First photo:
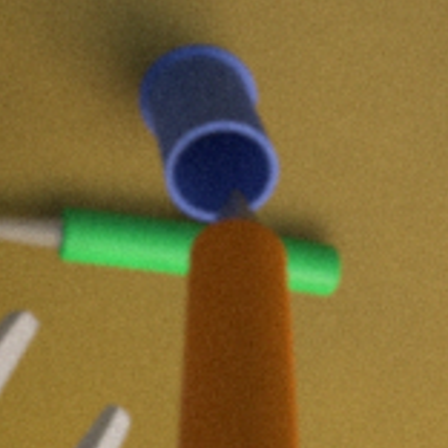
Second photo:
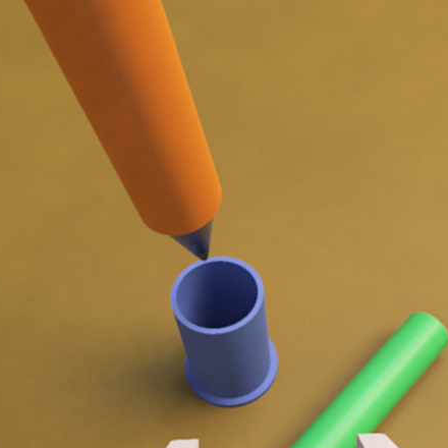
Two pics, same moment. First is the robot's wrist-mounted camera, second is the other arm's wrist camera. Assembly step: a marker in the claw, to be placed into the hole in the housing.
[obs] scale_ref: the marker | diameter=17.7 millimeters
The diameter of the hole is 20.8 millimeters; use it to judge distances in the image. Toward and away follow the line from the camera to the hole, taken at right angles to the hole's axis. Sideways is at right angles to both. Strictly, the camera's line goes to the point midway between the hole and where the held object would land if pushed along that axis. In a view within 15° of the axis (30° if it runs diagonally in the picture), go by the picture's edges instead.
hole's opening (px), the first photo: (222, 172)
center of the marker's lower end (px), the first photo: (236, 193)
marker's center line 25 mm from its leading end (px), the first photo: (237, 262)
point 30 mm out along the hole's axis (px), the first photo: (246, 251)
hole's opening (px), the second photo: (216, 293)
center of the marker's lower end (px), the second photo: (204, 257)
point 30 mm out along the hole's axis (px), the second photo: (200, 214)
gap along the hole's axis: 12.4 mm
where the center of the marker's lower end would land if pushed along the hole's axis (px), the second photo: (210, 287)
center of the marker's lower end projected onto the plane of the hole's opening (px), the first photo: (226, 163)
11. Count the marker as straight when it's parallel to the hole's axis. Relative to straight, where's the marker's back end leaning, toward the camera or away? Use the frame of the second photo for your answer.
It's leaning toward the camera.
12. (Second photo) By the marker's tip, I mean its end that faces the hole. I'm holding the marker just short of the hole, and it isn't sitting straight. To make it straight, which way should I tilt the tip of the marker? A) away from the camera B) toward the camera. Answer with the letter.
B
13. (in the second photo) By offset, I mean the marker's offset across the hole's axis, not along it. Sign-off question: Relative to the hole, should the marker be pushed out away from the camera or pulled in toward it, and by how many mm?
In toward the camera, 2.1 mm
